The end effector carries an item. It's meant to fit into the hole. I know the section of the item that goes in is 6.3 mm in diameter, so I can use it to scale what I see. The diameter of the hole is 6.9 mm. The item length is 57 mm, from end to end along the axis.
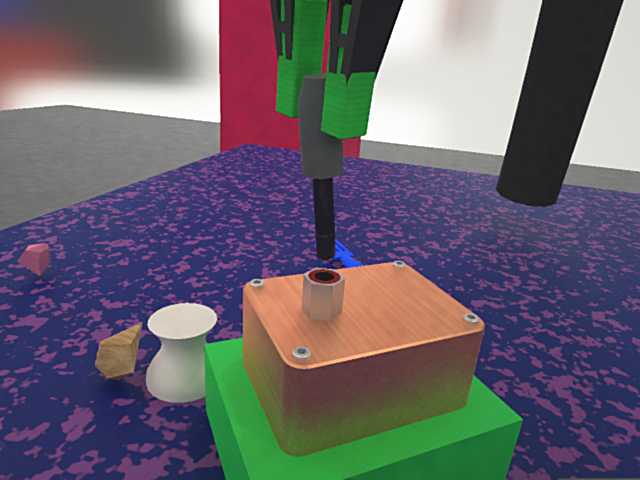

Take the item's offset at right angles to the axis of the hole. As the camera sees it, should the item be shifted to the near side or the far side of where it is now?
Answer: the far side

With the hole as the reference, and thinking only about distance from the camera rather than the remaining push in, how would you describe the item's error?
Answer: Closer to the camera than the target

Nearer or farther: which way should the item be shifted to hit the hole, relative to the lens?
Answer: Farther

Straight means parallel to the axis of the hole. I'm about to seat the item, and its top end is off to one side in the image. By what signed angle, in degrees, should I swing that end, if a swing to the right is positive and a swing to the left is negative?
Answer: 6°

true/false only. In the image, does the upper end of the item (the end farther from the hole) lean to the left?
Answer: true

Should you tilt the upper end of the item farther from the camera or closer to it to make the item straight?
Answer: farther

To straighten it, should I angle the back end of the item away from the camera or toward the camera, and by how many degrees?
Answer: Away from the camera, 7 degrees

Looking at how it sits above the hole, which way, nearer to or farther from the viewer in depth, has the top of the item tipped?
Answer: Toward the viewer
